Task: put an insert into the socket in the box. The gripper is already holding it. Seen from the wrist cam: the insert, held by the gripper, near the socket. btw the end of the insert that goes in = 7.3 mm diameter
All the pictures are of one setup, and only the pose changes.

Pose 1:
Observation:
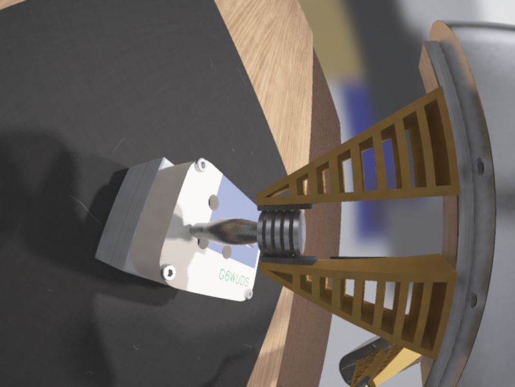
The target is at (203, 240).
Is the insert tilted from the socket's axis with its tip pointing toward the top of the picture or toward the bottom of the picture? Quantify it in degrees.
Down, 1°

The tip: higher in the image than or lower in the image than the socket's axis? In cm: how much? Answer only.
Higher, 0.4 cm

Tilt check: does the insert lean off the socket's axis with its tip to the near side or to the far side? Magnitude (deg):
Near side, 8°

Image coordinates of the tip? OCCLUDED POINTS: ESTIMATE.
(191, 230)

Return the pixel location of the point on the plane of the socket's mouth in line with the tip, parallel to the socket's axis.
(190, 230)

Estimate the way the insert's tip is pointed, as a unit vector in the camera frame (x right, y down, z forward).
[-0.93, 0.05, 0.36]

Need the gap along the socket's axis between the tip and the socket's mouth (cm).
0.1 cm

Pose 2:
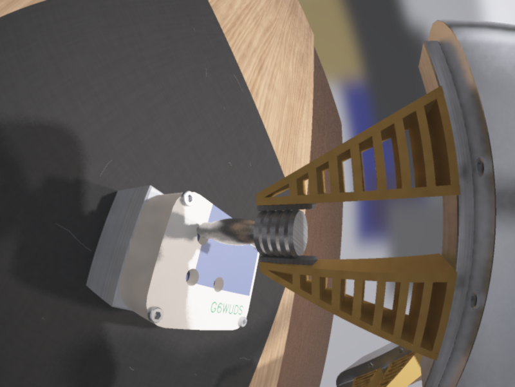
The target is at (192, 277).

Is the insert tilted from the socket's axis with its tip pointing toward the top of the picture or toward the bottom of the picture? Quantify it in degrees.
0°

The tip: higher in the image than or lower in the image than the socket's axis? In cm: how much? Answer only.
Higher, 2.2 cm

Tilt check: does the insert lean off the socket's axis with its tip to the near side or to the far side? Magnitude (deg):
0°

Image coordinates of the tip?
(199, 229)

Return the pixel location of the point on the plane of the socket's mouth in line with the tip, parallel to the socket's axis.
(198, 229)

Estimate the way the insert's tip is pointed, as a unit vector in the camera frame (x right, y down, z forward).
[-0.87, 0.06, 0.50]

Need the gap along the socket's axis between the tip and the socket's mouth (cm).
0.0 cm

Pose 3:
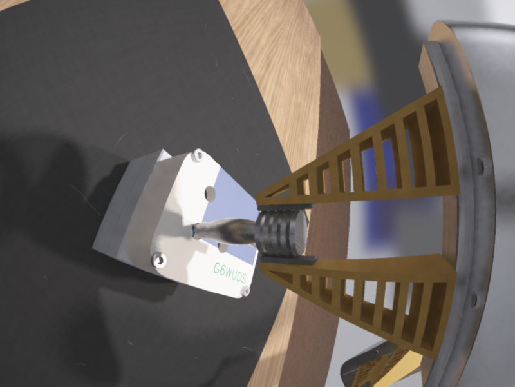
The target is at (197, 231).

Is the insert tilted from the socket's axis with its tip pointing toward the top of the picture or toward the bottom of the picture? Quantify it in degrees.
0°

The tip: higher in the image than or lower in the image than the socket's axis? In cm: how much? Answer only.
Higher, 0.1 cm

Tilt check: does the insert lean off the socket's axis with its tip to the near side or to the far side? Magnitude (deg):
Near side, 4°

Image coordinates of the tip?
(196, 229)

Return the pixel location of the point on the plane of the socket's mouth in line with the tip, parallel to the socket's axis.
(194, 229)

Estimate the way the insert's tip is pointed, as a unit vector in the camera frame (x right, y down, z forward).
[-0.89, 0.05, 0.46]

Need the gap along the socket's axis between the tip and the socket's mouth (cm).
0.1 cm

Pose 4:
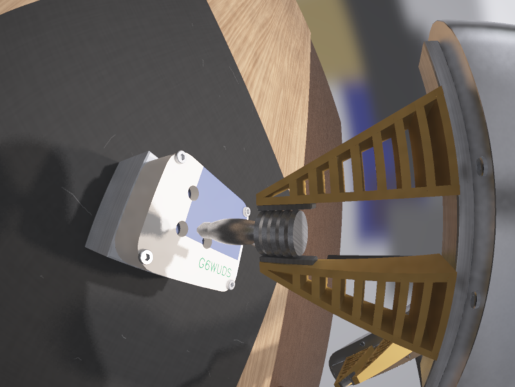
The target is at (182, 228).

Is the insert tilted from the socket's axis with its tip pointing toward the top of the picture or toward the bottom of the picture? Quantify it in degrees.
0°

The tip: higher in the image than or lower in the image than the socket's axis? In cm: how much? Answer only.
0.0 cm

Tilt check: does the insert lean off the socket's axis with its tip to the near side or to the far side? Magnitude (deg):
0°

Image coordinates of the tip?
(199, 229)

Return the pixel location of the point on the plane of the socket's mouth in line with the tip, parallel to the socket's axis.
(182, 228)

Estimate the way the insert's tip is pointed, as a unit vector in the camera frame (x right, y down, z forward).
[-0.87, 0.06, 0.50]

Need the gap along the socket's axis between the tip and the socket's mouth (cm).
1.2 cm

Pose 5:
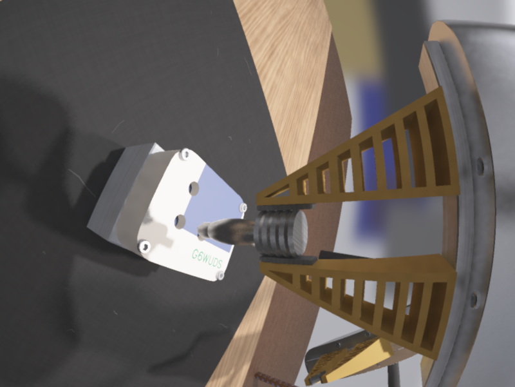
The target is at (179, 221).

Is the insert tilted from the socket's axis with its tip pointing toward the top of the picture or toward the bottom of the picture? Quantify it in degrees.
Down, 8°

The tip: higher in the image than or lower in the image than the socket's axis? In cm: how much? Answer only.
Lower, 0.2 cm

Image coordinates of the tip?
(199, 229)

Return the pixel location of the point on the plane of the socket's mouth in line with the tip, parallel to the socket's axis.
(173, 223)

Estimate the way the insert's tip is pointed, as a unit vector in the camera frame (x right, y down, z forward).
[-0.87, 0.06, 0.50]

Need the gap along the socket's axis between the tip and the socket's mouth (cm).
1.9 cm

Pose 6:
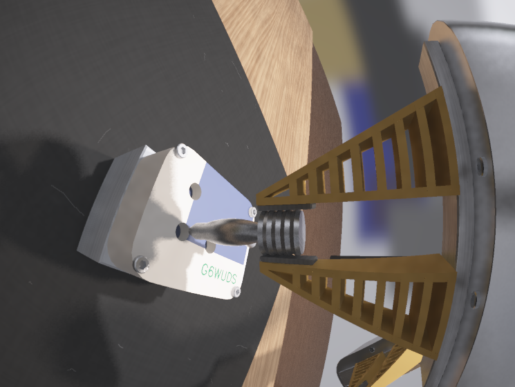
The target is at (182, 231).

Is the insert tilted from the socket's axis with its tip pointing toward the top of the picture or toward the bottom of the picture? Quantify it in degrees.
Down, 1°

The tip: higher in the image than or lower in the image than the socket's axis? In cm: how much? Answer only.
Higher, 0.1 cm

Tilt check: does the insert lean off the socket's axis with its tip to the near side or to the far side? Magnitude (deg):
Near side, 10°

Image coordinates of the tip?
(190, 231)

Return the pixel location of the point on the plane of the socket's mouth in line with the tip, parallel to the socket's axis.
(187, 230)

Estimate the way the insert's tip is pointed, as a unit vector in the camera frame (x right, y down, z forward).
[-0.94, 0.05, 0.34]

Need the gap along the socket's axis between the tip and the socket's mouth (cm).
0.2 cm

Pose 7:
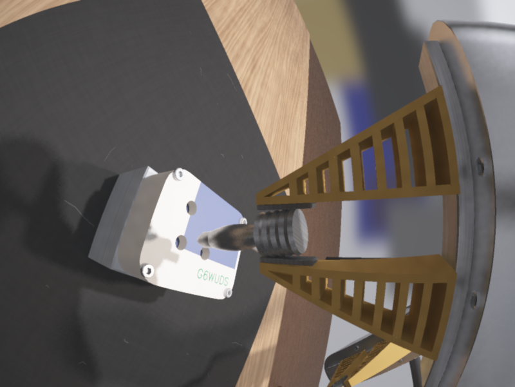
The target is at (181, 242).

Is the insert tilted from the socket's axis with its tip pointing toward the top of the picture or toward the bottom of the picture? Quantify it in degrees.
Down, 7°

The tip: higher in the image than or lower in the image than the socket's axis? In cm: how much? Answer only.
Higher, 0.2 cm

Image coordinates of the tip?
(199, 240)

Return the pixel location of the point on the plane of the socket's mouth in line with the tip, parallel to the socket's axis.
(175, 237)

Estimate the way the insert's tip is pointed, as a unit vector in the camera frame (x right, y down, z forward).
[-0.86, 0.17, 0.48]

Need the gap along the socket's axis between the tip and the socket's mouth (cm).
1.7 cm

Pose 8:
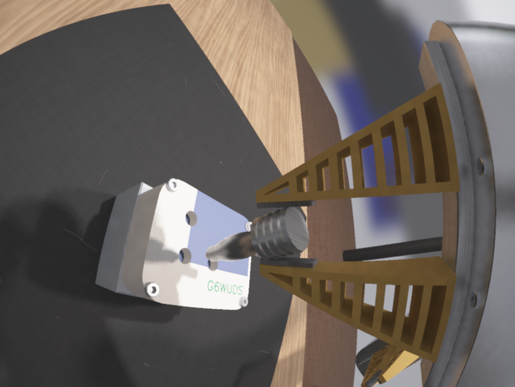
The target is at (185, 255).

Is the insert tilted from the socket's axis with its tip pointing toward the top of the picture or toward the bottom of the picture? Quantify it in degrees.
Down, 9°

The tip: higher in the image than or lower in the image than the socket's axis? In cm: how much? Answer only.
0.0 cm

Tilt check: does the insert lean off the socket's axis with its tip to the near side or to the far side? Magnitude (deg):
Far side, 4°

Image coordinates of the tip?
(207, 255)

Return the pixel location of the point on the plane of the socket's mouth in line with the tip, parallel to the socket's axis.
(191, 255)

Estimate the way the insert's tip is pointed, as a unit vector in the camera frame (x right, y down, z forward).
[-0.77, 0.35, 0.54]

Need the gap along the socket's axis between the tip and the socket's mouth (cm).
1.2 cm
